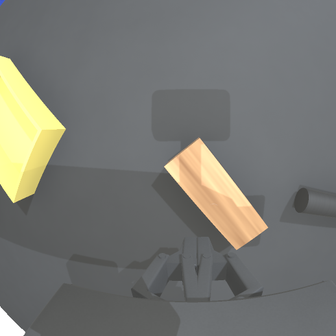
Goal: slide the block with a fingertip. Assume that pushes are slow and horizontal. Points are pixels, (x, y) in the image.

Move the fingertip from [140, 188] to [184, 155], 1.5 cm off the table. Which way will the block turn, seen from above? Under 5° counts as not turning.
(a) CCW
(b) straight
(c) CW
c
